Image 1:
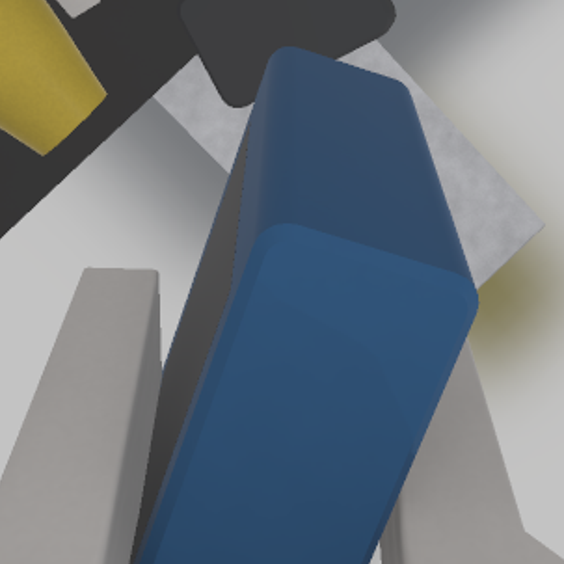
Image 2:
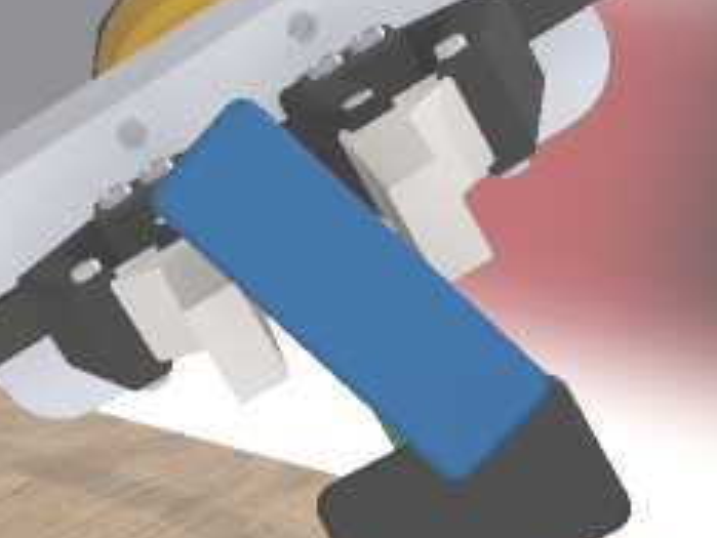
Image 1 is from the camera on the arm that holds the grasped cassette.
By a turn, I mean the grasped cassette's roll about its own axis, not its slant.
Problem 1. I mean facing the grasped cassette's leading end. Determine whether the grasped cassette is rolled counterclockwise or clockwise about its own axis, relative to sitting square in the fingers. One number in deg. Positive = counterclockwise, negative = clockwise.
16.6
